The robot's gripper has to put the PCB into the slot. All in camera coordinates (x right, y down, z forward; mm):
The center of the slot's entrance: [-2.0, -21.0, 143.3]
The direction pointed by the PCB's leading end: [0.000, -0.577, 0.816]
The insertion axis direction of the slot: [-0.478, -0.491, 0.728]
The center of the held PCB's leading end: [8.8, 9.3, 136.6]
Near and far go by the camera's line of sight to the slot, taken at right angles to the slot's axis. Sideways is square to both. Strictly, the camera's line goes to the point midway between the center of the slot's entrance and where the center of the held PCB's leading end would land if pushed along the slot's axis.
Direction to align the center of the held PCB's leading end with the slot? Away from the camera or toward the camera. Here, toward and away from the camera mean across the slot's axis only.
Toward
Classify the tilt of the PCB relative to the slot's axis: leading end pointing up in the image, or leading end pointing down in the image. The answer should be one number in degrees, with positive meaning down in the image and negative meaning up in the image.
-23
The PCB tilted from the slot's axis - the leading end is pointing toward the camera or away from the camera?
Away
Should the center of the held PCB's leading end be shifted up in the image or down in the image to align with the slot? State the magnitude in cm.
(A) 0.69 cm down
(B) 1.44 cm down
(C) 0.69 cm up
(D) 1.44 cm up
D
